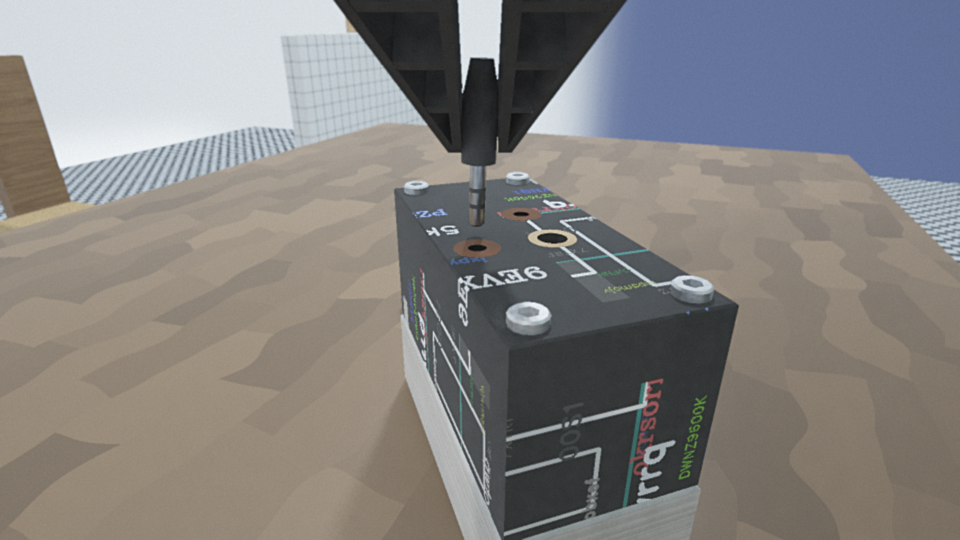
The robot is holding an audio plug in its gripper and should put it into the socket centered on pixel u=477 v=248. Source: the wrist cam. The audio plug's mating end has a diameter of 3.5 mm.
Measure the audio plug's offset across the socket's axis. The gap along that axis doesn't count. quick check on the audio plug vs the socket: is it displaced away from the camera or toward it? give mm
away from the camera, 8 mm

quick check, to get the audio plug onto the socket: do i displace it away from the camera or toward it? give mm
toward the camera, 8 mm

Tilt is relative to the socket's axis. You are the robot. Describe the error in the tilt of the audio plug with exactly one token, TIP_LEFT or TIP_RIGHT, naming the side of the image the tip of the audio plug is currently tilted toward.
TIP_LEFT
